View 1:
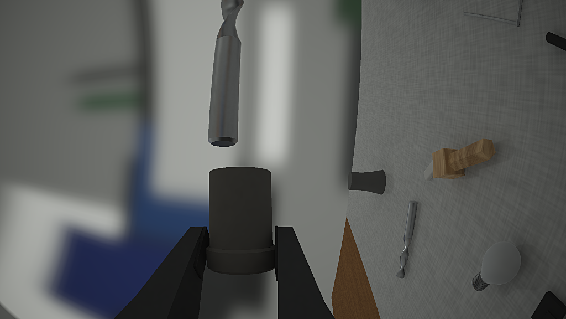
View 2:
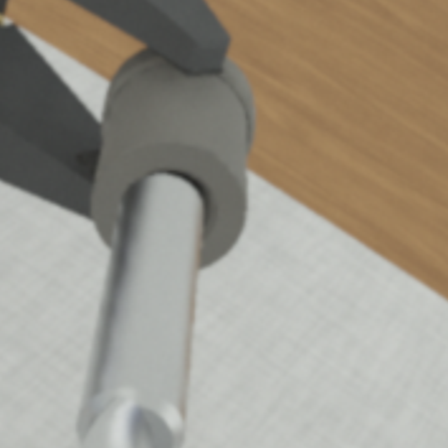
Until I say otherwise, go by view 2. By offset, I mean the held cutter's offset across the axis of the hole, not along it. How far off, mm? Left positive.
1 mm
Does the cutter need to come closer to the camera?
No.
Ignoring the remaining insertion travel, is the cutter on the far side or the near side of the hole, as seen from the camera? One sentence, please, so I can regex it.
It is on the near side.
